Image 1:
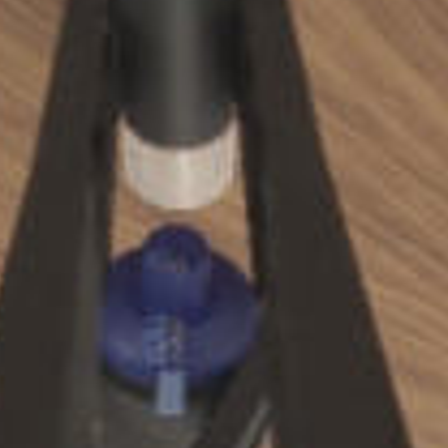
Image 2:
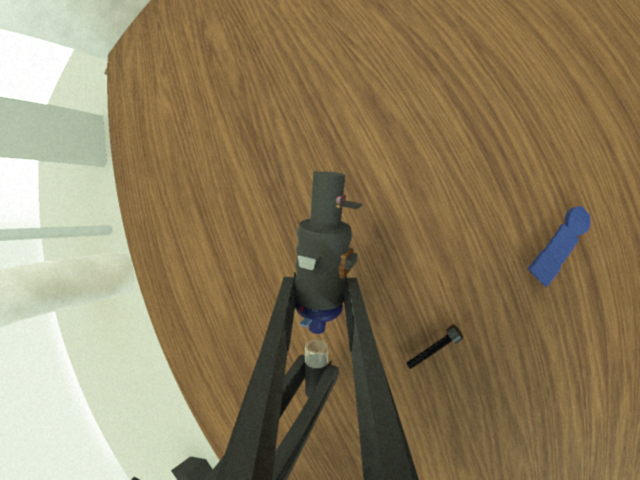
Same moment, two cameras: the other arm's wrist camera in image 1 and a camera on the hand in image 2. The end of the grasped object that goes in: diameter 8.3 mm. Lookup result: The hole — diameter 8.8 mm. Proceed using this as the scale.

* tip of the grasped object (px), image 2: (316, 329)
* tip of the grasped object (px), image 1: (175, 248)
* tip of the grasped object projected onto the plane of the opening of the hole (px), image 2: (316, 348)
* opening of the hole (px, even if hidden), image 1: (179, 170)
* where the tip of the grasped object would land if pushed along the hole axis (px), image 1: (174, 181)
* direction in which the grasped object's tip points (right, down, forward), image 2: [-0.07, 0.94, 0.35]

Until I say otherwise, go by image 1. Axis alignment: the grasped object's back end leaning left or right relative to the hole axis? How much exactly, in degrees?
2° left

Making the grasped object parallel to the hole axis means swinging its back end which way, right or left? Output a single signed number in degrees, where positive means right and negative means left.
2
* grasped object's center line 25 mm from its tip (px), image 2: (320, 285)

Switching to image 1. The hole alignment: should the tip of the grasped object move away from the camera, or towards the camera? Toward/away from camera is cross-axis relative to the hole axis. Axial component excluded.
away
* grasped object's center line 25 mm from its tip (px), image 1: (170, 354)
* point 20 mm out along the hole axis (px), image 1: (180, 271)
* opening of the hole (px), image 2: (316, 346)

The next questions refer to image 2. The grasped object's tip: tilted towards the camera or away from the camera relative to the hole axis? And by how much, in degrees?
0°
